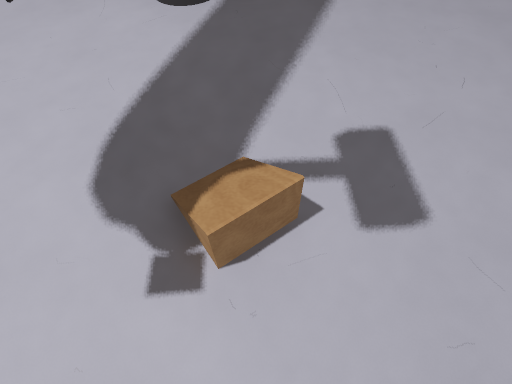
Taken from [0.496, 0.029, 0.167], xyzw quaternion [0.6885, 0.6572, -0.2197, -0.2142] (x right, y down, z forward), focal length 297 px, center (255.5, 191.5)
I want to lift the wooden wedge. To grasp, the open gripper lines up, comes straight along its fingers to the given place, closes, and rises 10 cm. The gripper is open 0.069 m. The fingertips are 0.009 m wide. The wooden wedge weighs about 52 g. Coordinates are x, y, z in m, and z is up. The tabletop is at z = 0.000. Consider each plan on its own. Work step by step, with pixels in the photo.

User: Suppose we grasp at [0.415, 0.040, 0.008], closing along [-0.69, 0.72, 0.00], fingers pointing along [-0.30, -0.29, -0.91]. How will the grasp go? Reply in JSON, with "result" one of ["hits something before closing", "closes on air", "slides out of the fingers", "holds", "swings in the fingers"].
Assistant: Open fingertips: [233, 278] and [311, 201]
Their height above the table: 0.008 m
Way in: clear.
The fingers overlap it by 0.005 m from their tips.
They meet a corner or a slope.
That's too steep for friction to hold.
Answer: {"result": "slides out of the fingers"}

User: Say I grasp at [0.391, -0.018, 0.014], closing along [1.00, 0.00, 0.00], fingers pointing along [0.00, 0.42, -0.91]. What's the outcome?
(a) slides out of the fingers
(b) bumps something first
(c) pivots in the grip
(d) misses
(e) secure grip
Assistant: Open fingertips: [185, 160] and [173, 253]
Their height above the table: 0.014 m
Way in: clear.
The fingers overlap it by 0.003 m from their tips.
They meet a corner or a slope.
That's too steep for friction to hold.
Answer: a
